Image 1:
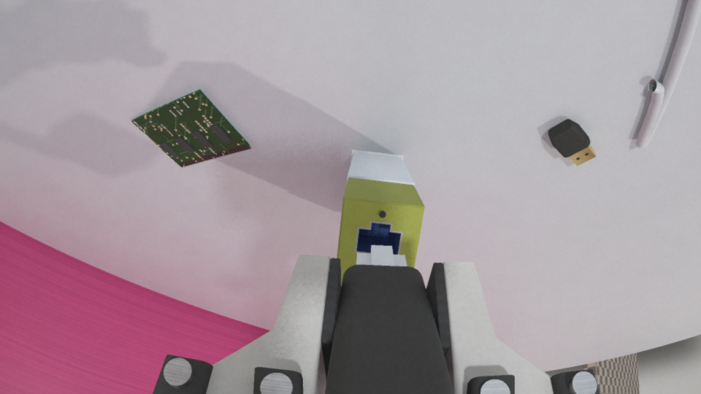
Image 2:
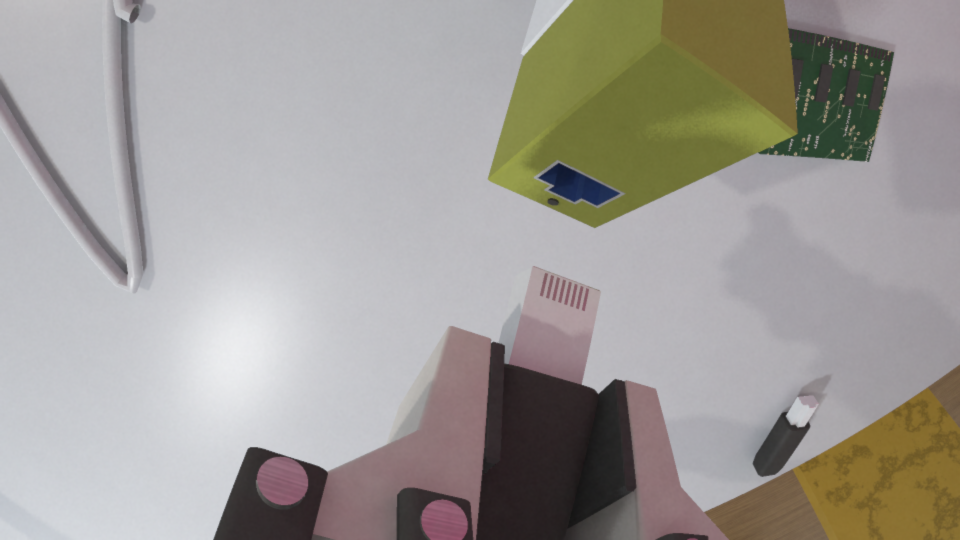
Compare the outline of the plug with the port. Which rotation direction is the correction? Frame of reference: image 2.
Clockwise
